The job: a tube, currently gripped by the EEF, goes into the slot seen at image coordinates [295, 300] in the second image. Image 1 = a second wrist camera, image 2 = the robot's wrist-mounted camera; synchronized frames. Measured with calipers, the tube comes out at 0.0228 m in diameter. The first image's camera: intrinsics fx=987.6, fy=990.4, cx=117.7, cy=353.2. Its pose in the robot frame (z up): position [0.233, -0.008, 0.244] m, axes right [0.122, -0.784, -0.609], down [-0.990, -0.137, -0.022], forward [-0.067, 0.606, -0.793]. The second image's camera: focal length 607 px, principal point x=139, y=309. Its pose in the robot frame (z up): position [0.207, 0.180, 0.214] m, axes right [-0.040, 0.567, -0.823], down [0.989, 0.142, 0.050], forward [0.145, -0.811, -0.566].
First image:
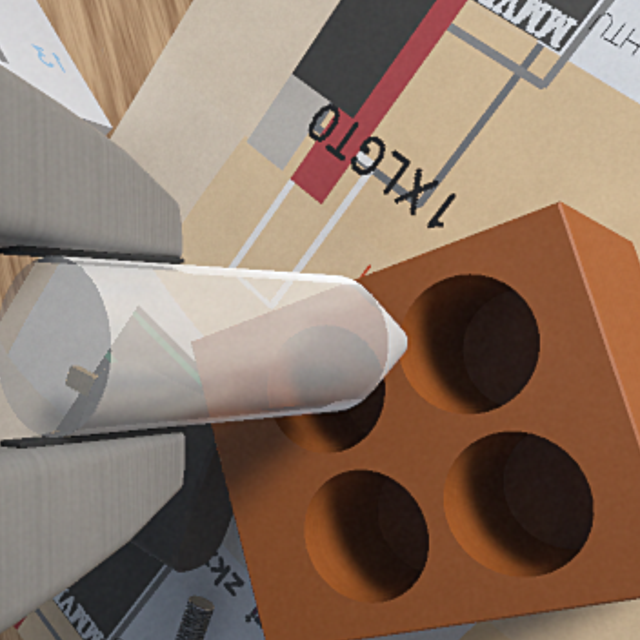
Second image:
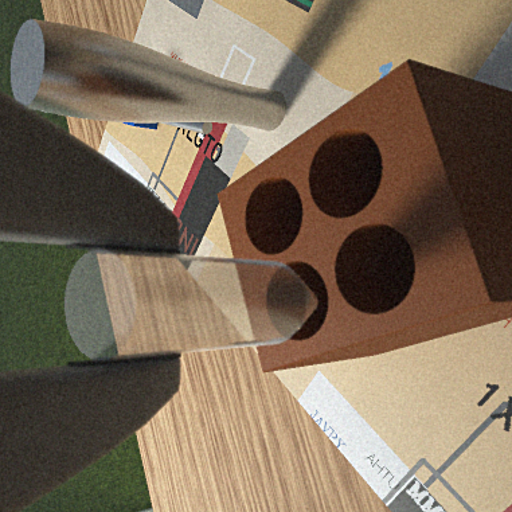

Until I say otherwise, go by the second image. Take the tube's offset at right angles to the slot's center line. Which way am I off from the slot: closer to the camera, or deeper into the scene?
Closer to the camera.

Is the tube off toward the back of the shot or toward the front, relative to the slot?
Toward the front

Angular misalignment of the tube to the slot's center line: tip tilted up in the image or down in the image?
down

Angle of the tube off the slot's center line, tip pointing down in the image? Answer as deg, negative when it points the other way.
+2

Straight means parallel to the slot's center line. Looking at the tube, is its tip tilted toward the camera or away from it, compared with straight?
away
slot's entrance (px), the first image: x=466, y=344
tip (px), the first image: x=393, y=342
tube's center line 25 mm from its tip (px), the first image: x=312, y=343
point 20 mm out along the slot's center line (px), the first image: x=426, y=340
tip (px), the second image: x=309, y=302
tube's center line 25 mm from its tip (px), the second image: x=259, y=302
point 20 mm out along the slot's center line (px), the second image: x=250, y=303
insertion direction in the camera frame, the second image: [0.82, -0.05, 0.57]
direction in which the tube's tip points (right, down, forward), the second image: [0.73, -0.01, 0.69]
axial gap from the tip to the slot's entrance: 6.7 mm
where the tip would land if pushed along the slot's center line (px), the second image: x=323, y=301
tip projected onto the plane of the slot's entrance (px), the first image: x=407, y=343

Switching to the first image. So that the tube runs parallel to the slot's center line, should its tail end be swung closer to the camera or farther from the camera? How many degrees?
9° closer

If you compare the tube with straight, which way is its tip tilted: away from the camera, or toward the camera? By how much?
Toward the camera, 9 degrees
